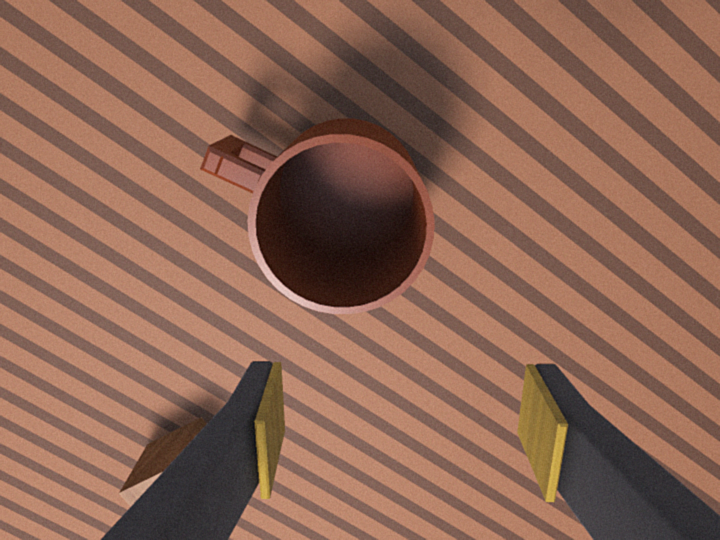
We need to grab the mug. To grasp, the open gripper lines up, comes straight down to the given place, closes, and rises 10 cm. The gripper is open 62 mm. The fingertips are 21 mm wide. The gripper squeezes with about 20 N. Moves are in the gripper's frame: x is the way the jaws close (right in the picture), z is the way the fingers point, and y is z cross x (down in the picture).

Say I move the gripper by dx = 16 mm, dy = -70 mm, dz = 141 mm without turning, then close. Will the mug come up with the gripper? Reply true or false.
false

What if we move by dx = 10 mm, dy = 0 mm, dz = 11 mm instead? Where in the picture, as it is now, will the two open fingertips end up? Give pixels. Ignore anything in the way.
(325, 374) and (547, 376)

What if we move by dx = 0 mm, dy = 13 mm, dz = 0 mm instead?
(286, 438) and (515, 440)

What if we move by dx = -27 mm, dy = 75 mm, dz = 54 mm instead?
(245, 476) and (397, 478)
